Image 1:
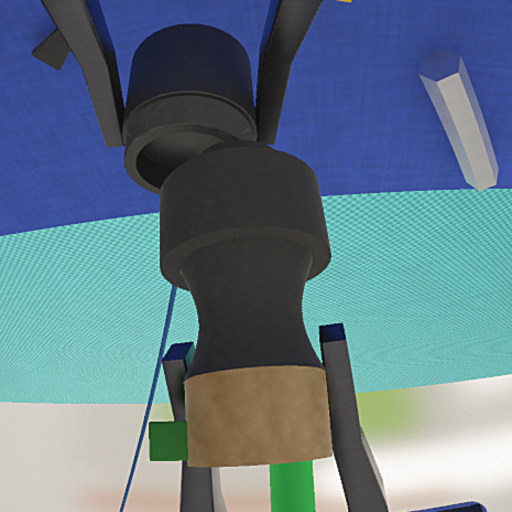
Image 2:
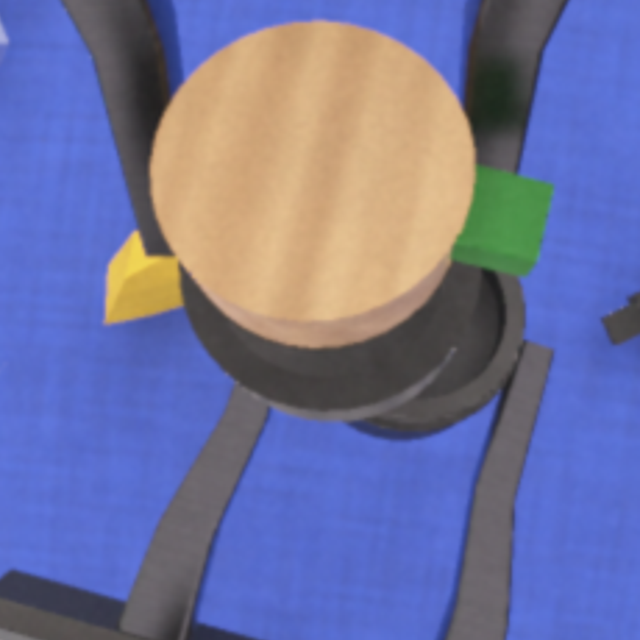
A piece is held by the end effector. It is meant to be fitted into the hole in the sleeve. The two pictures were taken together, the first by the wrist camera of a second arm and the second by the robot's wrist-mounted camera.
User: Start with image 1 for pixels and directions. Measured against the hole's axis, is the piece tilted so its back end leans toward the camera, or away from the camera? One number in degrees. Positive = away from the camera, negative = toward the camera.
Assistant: -0.5
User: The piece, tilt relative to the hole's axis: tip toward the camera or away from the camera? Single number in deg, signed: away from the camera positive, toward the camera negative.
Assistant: 0.5
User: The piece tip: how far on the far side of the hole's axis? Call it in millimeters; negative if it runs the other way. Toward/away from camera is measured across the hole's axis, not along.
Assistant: -2.6
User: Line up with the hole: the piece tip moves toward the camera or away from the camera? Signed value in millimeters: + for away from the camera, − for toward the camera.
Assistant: 2.6
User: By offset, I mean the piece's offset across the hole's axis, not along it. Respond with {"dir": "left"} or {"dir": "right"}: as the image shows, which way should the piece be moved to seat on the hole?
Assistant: {"dir": "left"}
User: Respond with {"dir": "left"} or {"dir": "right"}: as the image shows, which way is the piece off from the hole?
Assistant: {"dir": "right"}
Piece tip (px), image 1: [237, 168]
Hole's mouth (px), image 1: [188, 166]
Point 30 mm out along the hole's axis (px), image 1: [187, 262]
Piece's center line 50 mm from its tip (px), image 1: [252, 348]
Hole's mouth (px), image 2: [417, 311]
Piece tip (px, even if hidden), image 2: [336, 300]
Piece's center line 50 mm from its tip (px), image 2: [322, 227]
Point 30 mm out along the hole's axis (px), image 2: [435, 276]
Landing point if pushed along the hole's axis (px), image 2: [335, 303]
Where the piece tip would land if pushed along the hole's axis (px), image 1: [236, 160]
